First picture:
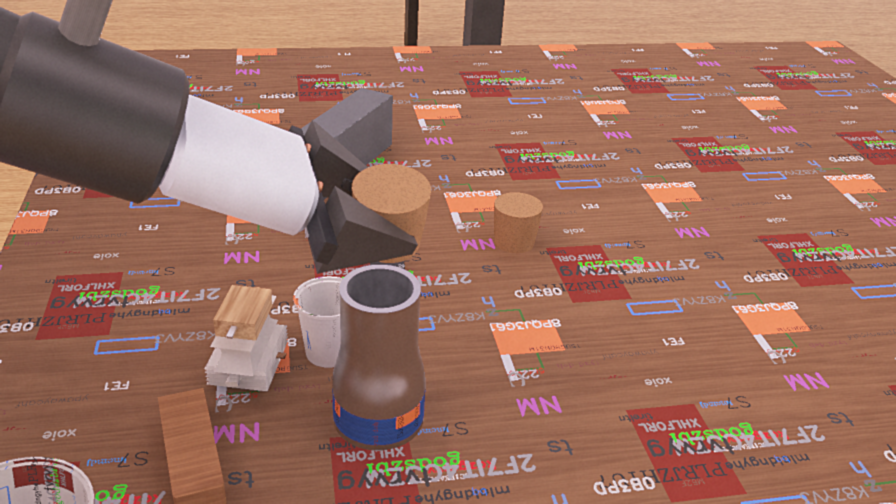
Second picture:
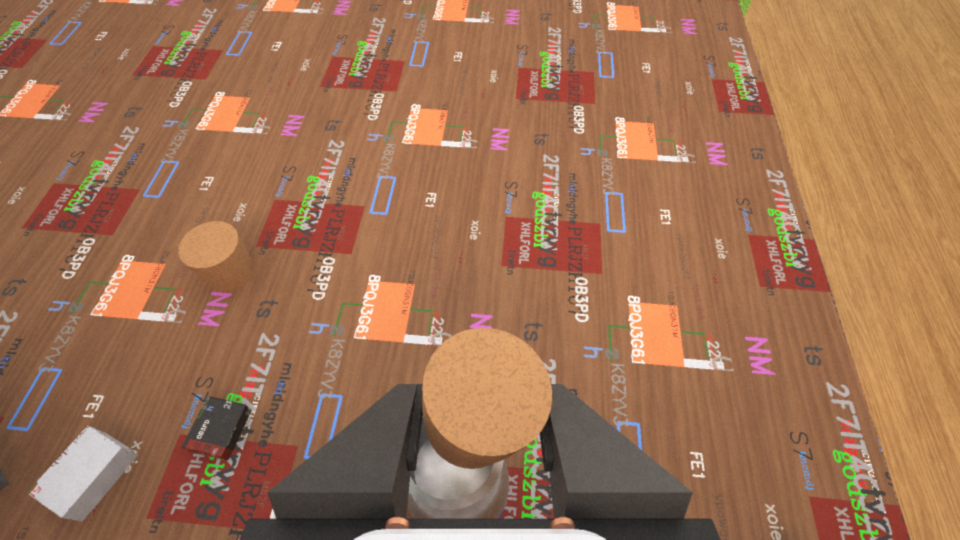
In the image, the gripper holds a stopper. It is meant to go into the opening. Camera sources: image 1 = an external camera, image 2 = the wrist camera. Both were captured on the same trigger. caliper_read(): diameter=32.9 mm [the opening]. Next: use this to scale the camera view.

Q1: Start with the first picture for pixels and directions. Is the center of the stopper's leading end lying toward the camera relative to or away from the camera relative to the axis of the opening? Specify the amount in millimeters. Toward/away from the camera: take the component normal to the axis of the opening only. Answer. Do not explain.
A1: Toward, 7.4 mm
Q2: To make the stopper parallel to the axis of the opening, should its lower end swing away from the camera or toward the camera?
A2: Toward
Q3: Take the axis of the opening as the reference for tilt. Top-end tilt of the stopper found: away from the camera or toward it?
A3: The top end is tilted 9.2° toward the camera.
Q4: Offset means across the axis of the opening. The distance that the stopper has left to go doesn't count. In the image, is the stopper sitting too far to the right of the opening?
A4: Yes
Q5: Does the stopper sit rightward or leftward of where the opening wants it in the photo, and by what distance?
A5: Rightward, 3.6 mm
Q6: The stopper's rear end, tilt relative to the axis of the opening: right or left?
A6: Right
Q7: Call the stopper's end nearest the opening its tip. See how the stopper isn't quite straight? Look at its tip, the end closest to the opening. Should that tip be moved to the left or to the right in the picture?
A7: Right
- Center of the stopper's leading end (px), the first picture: (388, 241)
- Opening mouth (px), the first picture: (380, 287)
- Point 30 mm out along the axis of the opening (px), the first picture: (380, 236)
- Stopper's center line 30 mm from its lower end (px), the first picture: (391, 190)
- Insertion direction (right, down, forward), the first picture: [-0.05, 0.83, 0.56]
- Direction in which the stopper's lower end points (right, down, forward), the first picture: [-0.09, 0.73, 0.68]
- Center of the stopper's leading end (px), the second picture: (470, 420)
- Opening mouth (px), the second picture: (450, 450)
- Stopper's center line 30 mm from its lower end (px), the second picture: (487, 389)
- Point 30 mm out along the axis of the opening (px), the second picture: (445, 428)
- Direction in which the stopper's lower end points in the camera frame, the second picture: [-0.16, 0.52, 0.84]
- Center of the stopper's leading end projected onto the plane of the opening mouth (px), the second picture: (472, 445)
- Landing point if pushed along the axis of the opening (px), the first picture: (387, 297)
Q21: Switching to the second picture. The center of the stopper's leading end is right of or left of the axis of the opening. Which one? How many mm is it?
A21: Right, 8.0 mm
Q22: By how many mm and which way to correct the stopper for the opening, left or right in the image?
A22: 8.0 mm left
